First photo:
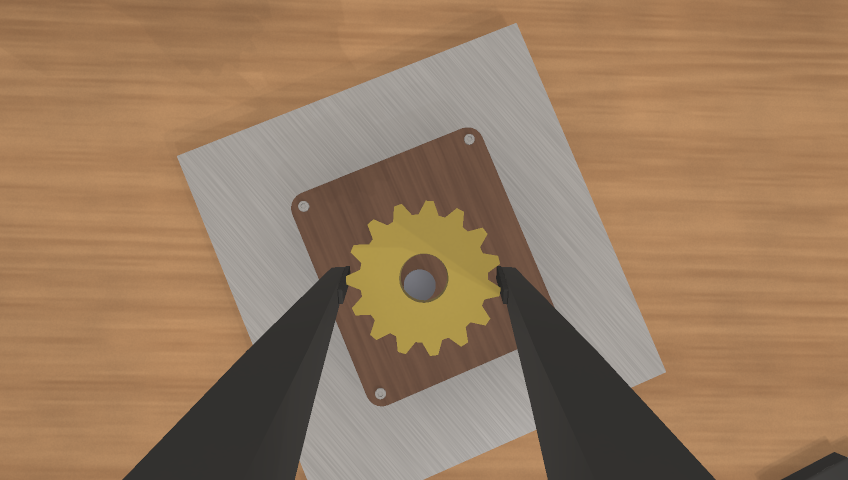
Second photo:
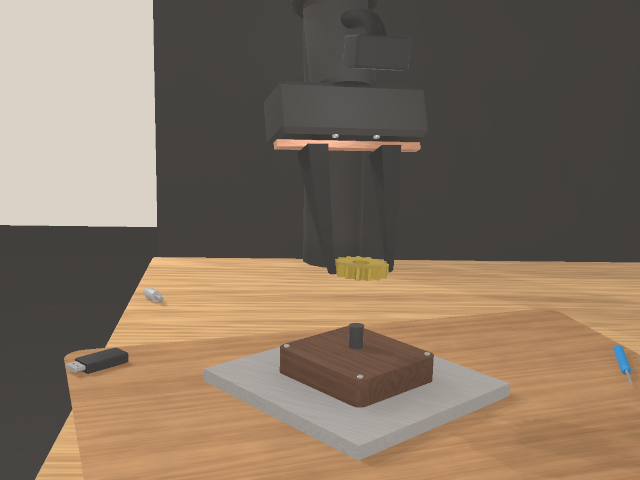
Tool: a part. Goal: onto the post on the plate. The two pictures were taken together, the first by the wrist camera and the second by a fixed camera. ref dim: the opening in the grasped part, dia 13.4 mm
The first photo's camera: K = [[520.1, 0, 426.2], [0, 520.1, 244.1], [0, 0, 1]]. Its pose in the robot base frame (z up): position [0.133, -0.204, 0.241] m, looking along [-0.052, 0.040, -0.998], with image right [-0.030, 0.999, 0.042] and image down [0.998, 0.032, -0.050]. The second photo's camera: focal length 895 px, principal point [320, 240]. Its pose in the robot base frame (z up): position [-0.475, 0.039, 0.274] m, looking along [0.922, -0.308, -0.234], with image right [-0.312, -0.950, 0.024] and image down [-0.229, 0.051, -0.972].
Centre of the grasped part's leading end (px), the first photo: [423, 277]
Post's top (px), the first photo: [419, 285]
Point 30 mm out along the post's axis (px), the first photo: [422, 288]
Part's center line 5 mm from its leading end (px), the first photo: [423, 277]
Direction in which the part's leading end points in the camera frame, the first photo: [0.00, 0.03, 1.00]
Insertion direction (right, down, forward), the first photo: [-0.04, 0.05, 1.00]
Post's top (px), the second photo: [356, 325]
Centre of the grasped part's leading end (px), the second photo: [360, 274]
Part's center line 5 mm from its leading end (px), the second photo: [360, 267]
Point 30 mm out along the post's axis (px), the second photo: [357, 287]
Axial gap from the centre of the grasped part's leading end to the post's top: 42.0 mm
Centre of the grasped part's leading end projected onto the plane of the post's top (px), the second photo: [358, 326]
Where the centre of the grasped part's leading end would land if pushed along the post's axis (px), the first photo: [419, 275]

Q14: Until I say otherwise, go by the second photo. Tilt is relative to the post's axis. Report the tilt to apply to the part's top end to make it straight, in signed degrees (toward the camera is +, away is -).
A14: +2°

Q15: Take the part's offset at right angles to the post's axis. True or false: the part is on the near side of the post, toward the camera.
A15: True

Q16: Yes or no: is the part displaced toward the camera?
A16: Yes

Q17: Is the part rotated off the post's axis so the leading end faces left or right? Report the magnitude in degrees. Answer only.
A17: 2 degrees left

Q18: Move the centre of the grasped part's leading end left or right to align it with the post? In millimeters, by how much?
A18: 1.4 mm left
